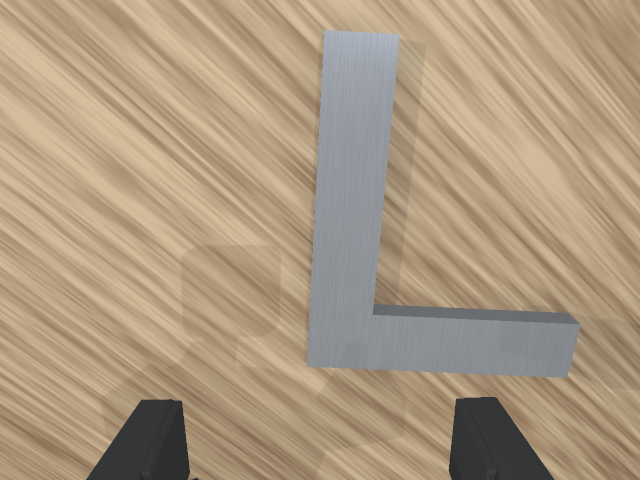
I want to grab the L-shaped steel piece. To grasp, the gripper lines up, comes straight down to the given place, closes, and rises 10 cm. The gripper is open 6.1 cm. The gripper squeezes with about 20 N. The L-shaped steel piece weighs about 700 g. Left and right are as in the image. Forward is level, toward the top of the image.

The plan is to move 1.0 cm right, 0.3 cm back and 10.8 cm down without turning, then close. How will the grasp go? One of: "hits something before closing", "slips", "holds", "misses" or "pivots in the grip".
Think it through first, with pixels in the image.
Open fingertips: (272, 272) and (407, 271)
Their height above the table: 1.5 cm
Way in: clear.
Between the pads: nothing. They close 0.3 cm short of it.
Answer: misses
